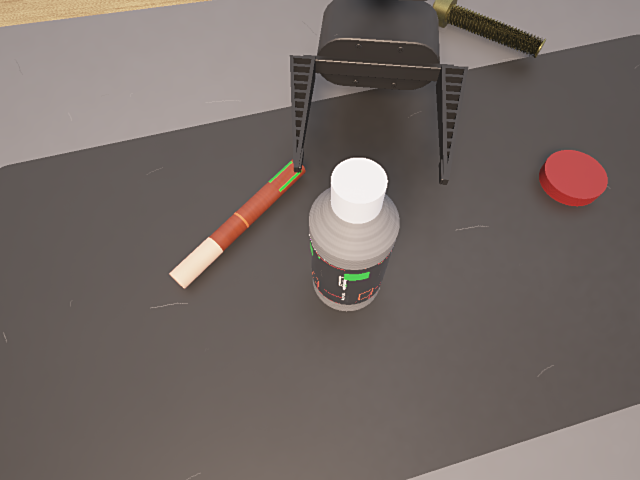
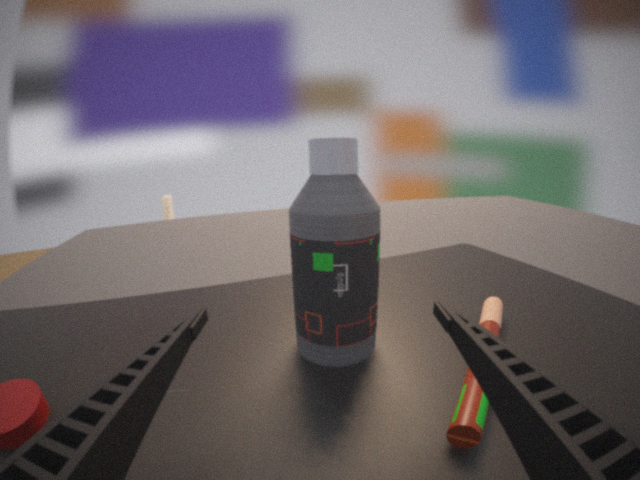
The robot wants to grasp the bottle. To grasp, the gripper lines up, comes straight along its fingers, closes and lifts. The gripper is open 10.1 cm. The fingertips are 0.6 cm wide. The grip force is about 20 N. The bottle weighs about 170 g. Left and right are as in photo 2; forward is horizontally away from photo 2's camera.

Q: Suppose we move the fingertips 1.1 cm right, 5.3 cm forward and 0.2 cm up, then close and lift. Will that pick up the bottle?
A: Yes.

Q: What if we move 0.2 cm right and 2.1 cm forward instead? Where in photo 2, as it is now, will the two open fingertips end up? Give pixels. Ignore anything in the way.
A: (224, 294) and (423, 288)

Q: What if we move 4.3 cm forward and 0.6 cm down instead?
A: (233, 288) and (407, 283)

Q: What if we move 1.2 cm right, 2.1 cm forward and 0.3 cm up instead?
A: (241, 288) and (441, 281)

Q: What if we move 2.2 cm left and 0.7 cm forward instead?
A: (171, 305) and (383, 303)

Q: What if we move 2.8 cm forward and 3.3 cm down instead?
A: (233, 341) and (410, 336)

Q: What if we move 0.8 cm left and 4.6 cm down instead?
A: (210, 388) and (406, 385)

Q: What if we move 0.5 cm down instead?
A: (209, 322) and (431, 316)

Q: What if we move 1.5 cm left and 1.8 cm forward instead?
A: (192, 296) and (393, 292)
